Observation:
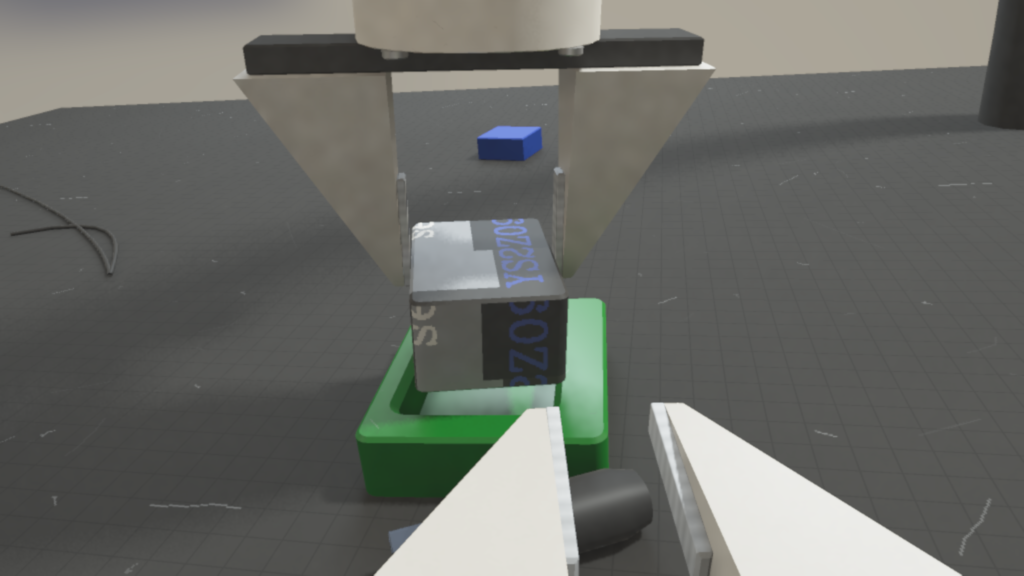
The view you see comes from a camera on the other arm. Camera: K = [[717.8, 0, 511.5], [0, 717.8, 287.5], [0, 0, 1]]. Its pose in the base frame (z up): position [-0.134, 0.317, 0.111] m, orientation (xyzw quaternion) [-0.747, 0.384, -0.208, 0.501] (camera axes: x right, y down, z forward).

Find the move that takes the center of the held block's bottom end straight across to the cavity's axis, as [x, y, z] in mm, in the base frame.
[0.4, 0.3, 0.0]
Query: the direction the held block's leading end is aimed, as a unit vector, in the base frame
[-0.02, 0.08, -1.00]
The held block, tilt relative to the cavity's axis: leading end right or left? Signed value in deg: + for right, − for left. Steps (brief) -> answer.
Leading end at (484, 337)
20 mm back along its center line: (483, 268)
If it were straight, that would be at (477, 267)
The difference has a component of 5.4 px right
At about 4.0 px/mm, that's 5.4 / 4.0 = 1.4 mm
Its upper end leans asin(1.4 / 20) = 4° that way, so its leading end points left
=> -4
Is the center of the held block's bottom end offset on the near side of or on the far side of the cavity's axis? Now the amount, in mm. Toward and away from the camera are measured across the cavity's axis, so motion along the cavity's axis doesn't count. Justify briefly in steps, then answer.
Leading end at (484, 337), cavity at (487, 355)
Gap along the axis ≈ 5.8 mm
Pushed straight in, it lands at (486, 356)
Its miss has a component of 0.9 px to the near side
Scale that way ≈ 1.86 px/mm
Offset = 0.9 / 1.86 = 0.5 mm
=> near side, 0.5 mm
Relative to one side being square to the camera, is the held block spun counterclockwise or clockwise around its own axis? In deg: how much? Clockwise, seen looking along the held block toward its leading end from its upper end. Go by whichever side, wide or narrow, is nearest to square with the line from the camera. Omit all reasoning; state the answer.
counterclockwise, 3°
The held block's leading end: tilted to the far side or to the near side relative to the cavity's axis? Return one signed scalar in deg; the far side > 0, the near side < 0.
+2
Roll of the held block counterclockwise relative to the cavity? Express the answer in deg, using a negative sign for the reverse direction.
+12
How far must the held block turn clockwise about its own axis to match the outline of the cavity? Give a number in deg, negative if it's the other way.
+12
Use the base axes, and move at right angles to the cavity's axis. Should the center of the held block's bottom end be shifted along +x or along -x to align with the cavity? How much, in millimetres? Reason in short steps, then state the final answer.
Move right ≈ 0.1 mm, along [0.68, -0.73, 0.00]
Move to the far side ≈ 0.5 mm, along [0.73, 0.68, 0.00]
x: 0.1 × 0.68 + 0.5 × 0.73 = 0.4 mm
=> +x, 0.4 mm
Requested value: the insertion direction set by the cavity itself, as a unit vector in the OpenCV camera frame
[0.07, 0.91, 0.41]
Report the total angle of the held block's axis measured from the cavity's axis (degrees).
5°
